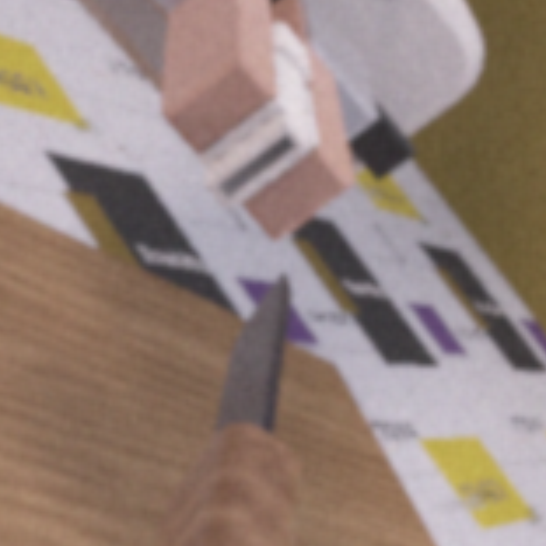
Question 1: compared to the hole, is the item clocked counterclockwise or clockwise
counterclockwise

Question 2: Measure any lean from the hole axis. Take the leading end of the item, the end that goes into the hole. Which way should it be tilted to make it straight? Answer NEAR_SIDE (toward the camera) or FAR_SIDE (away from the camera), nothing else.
NEAR_SIDE

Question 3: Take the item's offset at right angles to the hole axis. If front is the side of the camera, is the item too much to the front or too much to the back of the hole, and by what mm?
Too much to the back, 7.0 mm.

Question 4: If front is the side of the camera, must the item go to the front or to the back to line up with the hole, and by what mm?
To the front, 7.0 mm.

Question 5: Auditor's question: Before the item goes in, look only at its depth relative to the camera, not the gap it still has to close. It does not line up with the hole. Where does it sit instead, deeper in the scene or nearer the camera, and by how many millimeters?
Deeper in the scene, 7.0 mm

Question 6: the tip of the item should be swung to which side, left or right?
left

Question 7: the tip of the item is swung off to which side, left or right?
right
